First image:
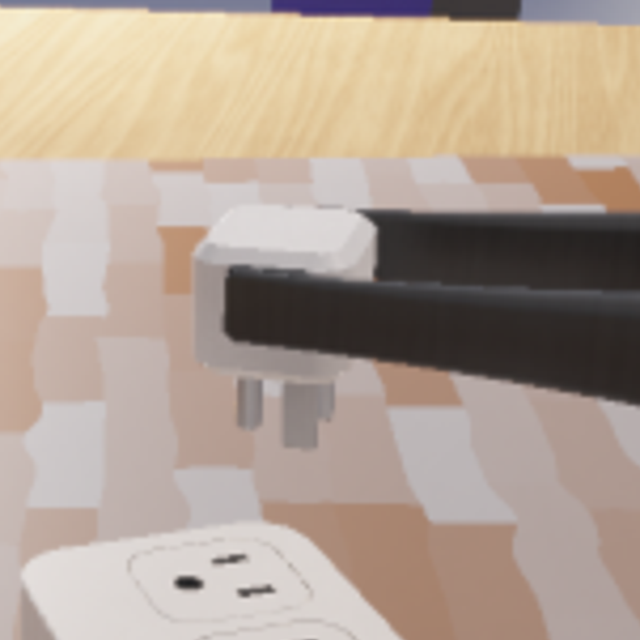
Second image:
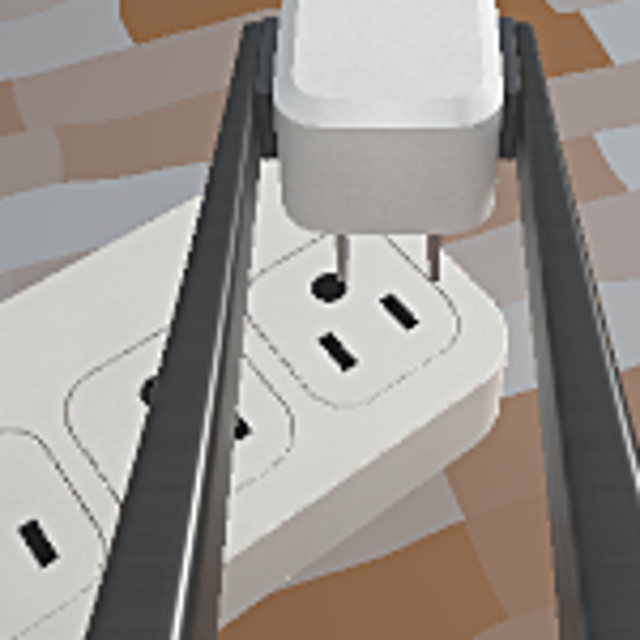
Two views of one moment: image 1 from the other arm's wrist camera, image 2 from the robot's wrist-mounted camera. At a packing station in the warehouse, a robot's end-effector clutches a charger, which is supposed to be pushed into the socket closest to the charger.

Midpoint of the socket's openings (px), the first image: [217, 578]
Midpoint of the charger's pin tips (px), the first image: [280, 430]
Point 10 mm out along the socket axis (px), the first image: [219, 533]
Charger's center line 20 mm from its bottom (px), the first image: [282, 330]
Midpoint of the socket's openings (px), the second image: [350, 310]
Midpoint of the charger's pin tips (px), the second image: [388, 238]
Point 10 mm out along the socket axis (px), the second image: [349, 274]
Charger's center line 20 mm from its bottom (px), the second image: [388, 141]
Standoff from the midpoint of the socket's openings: 30.6 mm
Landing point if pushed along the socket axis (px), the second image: [385, 356]
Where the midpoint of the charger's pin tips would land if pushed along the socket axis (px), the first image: [270, 572]
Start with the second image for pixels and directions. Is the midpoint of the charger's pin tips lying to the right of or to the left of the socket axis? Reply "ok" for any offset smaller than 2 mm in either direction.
Right
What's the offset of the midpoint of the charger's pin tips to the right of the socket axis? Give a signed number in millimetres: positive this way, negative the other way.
5.8
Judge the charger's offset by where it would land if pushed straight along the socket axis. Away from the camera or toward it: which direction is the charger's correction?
Away from the camera.
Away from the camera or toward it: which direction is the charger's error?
Toward the camera.
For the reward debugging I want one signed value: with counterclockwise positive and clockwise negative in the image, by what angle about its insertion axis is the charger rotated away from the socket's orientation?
-38°
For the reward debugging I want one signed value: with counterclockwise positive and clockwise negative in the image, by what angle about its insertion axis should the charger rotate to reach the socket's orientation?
38°
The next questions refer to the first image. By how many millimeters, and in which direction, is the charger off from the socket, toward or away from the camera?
3.7 mm away from the camera
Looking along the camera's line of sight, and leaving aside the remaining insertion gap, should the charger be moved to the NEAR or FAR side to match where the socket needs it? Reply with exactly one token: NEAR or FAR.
NEAR
